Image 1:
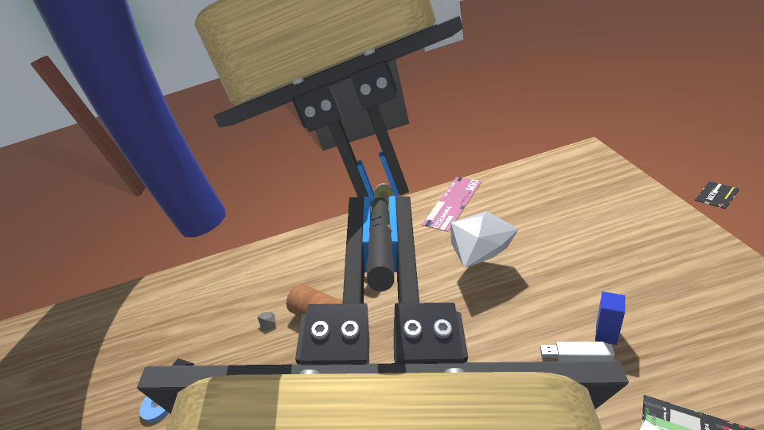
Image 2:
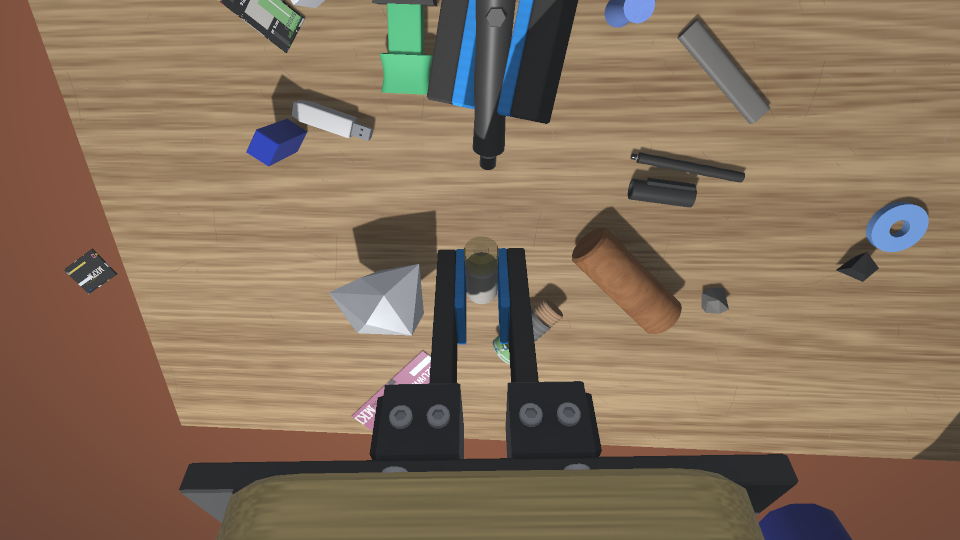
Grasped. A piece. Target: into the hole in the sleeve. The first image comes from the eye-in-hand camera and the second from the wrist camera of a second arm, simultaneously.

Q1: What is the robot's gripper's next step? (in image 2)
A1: Tilt the piece's rear end 2° left and 8° closer to the camera, pivoting on its tip. Shift the piece 2 mm left. Then slide it straight in.
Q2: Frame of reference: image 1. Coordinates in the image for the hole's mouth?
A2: [383, 195]
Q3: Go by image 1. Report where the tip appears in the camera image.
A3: [379, 202]
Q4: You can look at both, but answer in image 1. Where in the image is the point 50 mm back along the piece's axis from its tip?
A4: [380, 244]
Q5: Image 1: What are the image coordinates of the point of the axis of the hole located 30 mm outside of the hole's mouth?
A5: [384, 201]
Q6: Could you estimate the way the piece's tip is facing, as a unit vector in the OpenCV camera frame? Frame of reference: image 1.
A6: [0.00, -0.28, 0.96]
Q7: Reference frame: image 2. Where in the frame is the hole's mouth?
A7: [481, 249]
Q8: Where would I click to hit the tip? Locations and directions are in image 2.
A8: [487, 165]
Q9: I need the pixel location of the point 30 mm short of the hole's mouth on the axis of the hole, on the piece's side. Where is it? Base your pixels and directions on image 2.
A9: [479, 172]
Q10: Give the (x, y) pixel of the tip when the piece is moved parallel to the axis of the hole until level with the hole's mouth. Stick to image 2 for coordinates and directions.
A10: [487, 250]
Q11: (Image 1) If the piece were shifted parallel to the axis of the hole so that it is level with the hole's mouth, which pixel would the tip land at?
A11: [380, 196]
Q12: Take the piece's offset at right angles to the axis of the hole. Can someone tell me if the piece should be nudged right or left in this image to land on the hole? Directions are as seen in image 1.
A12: It should be nudged right.
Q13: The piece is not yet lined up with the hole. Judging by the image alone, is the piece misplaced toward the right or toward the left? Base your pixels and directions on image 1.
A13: Toward the left
